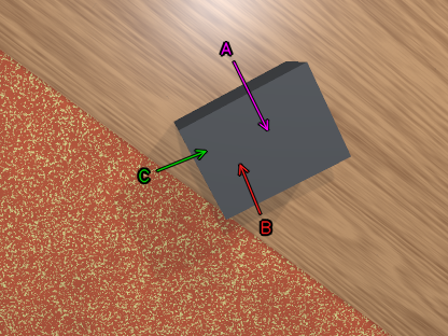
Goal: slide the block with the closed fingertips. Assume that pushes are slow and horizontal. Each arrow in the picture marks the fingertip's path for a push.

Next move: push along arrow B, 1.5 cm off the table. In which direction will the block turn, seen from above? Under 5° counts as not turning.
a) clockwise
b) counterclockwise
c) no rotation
a

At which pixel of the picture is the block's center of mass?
(257, 138)

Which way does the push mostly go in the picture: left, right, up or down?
up

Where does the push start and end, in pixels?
From (260, 213) to (240, 165)
